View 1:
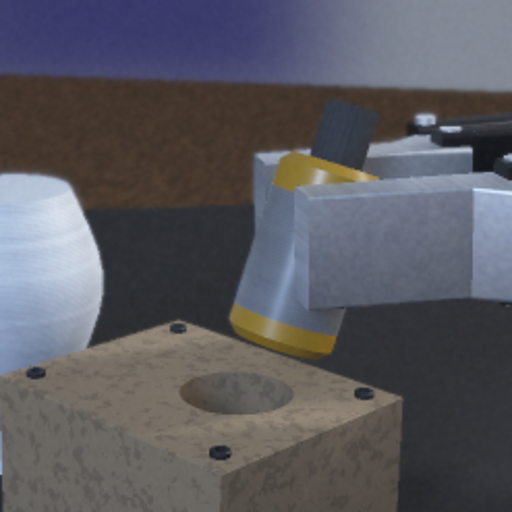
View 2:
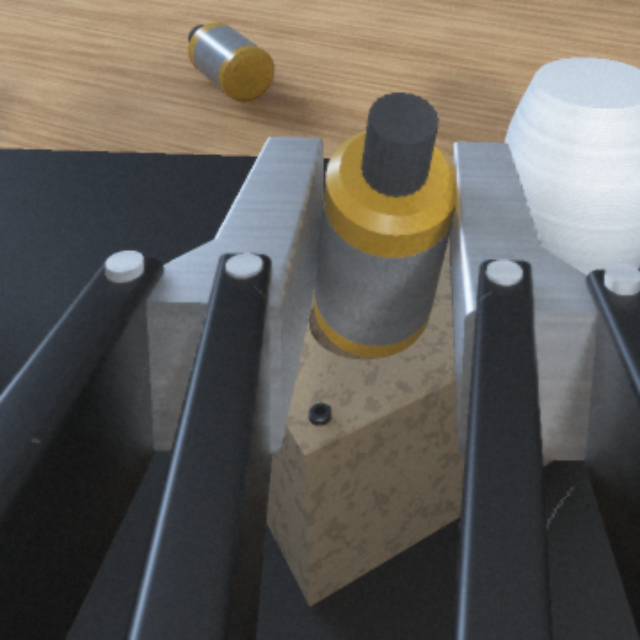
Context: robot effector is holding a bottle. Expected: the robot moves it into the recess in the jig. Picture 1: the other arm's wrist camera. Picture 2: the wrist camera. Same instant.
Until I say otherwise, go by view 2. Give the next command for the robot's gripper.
Tilt the bottle's top 6 degrees left and 19 degrees farther from the camera, pivoting on its lower end. Shift the bottle 0.9 mm left and 8.7 mm farther from the camera. Then push it straight in.
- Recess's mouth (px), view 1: (236, 392)
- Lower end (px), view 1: (277, 344)
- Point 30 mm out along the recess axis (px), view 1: (238, 249)
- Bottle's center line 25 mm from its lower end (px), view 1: (315, 226)
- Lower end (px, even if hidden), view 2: (371, 306)
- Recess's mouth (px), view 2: (367, 317)
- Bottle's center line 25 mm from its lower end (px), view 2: (386, 221)
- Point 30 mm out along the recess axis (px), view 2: (366, 182)
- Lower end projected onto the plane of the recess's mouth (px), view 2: (372, 348)
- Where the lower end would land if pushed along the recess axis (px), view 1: (276, 387)
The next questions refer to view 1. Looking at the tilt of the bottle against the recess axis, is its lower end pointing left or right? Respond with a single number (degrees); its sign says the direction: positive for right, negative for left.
-16
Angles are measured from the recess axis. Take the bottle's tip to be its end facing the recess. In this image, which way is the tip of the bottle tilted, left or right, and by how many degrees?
Left, 16 degrees
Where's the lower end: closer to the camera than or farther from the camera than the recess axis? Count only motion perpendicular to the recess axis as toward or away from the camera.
Farther
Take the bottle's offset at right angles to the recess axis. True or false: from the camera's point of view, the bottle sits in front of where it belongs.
False
